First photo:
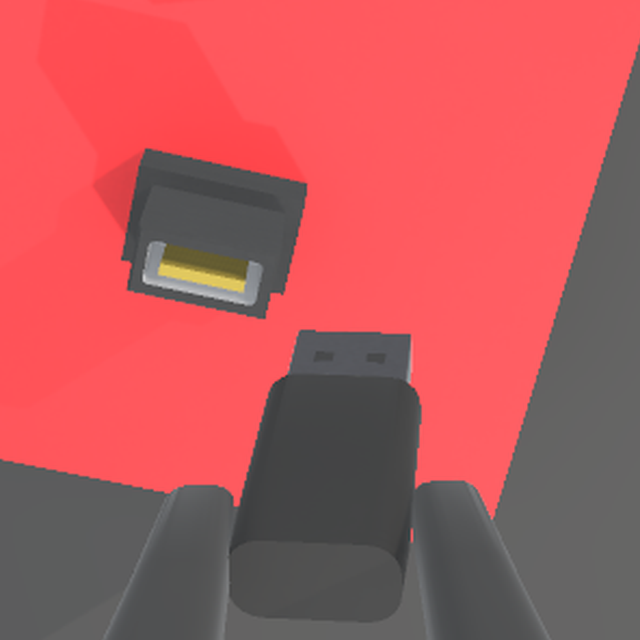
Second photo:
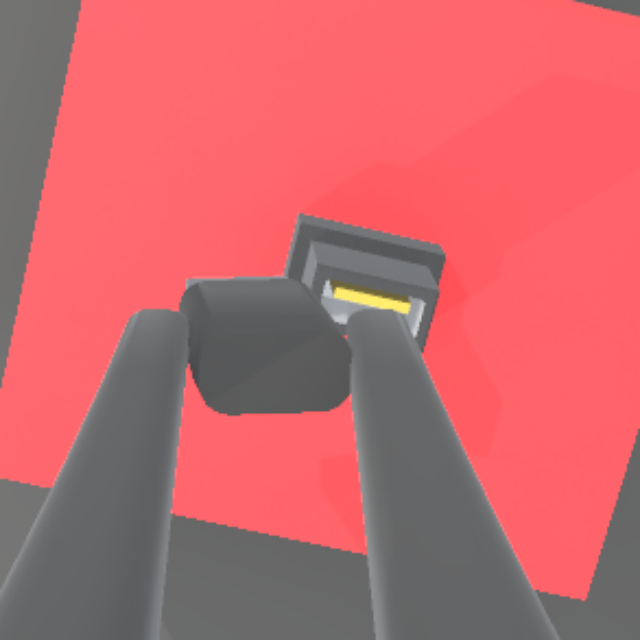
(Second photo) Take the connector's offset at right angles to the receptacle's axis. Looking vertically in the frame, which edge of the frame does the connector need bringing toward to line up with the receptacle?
The bottom edge
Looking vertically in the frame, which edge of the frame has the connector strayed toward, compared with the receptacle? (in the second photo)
The top edge
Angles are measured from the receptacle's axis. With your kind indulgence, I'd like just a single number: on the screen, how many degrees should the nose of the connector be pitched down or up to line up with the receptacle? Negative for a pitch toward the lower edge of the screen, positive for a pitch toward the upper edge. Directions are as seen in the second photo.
+4°
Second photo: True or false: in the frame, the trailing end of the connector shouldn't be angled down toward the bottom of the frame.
False
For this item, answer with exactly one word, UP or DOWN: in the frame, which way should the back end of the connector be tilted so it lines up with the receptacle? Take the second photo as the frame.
DOWN
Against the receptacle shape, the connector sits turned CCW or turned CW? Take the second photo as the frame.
CCW
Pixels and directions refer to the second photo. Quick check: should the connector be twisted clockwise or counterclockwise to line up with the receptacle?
clockwise
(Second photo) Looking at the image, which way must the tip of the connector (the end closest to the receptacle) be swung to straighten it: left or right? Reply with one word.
right
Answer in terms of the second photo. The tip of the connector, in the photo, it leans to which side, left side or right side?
left
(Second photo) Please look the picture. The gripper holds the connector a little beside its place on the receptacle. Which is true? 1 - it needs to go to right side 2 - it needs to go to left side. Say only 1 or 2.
1
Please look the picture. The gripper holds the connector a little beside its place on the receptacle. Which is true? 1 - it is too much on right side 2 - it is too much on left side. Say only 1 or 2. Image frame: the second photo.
2
